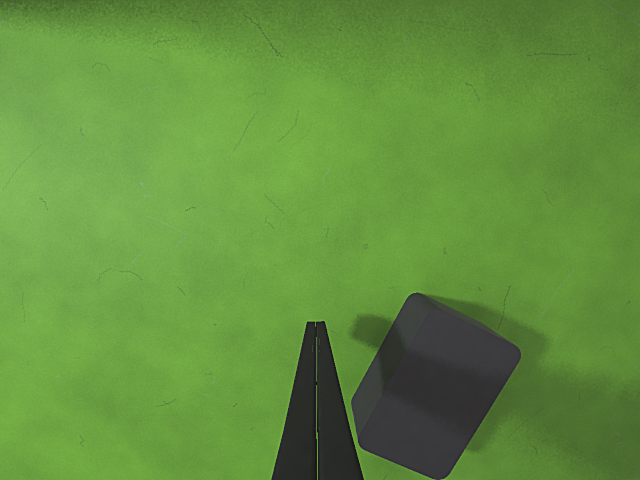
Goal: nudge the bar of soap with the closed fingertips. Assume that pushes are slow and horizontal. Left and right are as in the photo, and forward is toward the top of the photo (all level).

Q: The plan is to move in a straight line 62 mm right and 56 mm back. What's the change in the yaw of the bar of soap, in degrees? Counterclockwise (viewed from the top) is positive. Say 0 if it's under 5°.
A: 45
